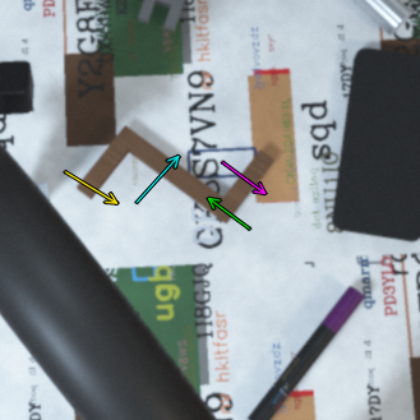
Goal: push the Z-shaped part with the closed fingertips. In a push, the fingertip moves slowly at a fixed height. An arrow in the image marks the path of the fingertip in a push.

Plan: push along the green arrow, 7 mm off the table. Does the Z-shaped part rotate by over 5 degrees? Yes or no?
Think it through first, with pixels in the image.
The push goes from (249, 228) to (208, 198).
In the image, it goes mostly left.
The center of mass is at (175, 174).
The push's line passes through the center of mass.
Pushing left, through the center of mass, slides it with almost no turn.
Answer: No
